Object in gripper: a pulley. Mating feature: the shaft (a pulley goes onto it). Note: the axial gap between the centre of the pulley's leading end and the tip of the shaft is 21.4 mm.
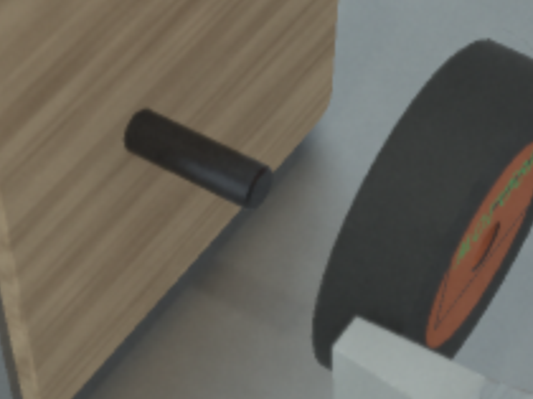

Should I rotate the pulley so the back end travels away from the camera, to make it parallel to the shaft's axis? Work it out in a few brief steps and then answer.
Leading end at (405, 206)
10 mm back along its center line: (460, 234)
If it were straight, that would be at (460, 233)
The difference has a component of 0.4 px away from the camera
At about 1.54 px/mm, that's 0.4 / 1.54 = 0.3 mm
Its back end leans asin(0.3 / 10) = 2° that way, so its leading end points towards the camera
Answer: No
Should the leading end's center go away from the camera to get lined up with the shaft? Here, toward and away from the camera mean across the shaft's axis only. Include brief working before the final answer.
Leading end at (405, 206), shaft at (261, 189)
Gap along the axis ≈ 21.4 mm
Pushed straight on, it lands at (291, 153)
Its miss has a component of 11.6 px away from the camera
Scale that way ≈ 2.22 px/mm
Offset = 11.6 / 2.22 = 5.2 mm
Answer: No
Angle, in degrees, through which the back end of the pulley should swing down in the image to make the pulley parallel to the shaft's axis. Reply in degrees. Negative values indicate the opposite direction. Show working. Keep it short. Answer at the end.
Leading end at (405, 206)
10 mm back along its center line: (460, 234)
If it were straight, that would be at (460, 233)
The difference has a component of 1.4 px down in the image
At about 6.5 px/mm, that's 1.4 / 6.5 = 0.2 mm
Its back end leans asin(0.2 / 10) = 1° that way, so its leading end points up in the image
Answer: -1
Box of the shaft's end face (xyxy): [249, 170, 272, 209]
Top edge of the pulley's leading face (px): (491, 41)
